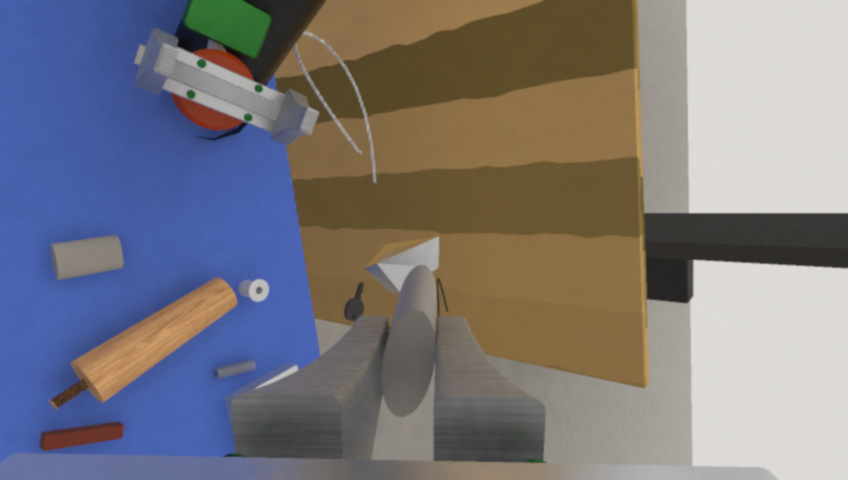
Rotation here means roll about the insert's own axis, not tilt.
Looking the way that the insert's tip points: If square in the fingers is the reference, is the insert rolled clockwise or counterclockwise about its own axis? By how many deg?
9° clockwise
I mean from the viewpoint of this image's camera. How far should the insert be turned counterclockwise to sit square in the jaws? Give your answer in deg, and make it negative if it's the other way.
9
